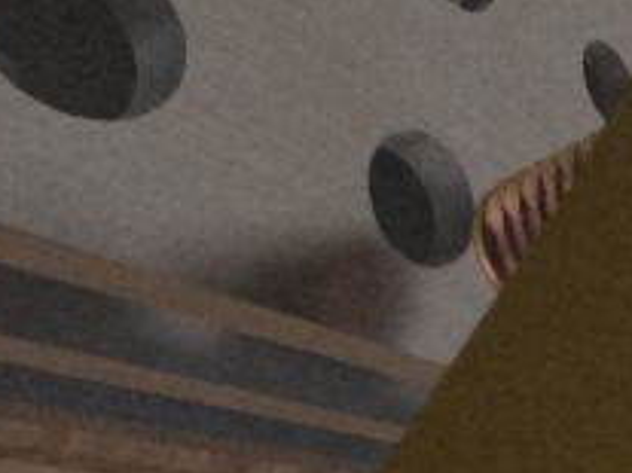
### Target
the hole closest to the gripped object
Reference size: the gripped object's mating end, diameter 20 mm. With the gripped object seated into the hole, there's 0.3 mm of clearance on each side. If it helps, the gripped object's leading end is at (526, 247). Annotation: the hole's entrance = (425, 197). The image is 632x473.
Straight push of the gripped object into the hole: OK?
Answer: No. Tilt the gripped object's rear end 7° down in the image and 8° away from the camera, pivoting on its tip. Move the gripped object 11.1 mm up in the image. Then guide it straight in.
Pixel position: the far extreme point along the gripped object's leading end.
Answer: (566, 230)
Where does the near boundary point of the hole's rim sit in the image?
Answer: (372, 211)
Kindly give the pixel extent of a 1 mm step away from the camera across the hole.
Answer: 4.9
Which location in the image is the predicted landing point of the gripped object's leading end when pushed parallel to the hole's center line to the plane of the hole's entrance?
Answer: (450, 270)
